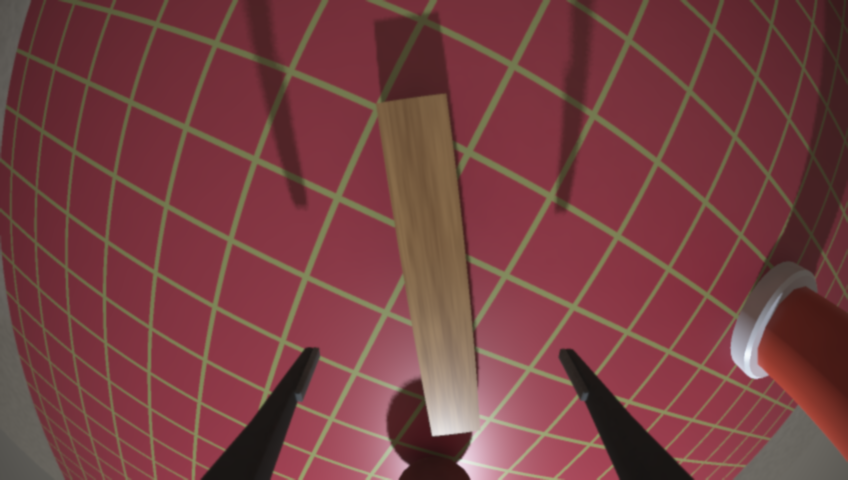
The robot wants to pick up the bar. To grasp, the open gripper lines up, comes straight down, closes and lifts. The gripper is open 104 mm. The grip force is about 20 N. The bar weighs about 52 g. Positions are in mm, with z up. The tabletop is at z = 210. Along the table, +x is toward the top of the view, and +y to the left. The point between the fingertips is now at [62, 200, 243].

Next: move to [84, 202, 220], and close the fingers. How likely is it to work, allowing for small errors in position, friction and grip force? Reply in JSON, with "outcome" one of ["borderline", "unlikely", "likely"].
{"outcome": "likely"}

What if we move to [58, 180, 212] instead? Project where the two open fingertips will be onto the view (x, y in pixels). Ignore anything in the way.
[374, 323] and [574, 322]

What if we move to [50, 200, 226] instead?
[331, 352] and [544, 353]

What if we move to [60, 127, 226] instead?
[483, 335] and [666, 325]

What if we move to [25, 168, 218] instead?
[399, 382] and [584, 376]

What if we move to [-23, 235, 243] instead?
[285, 463] and [467, 474]

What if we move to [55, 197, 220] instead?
[337, 337] and [546, 338]
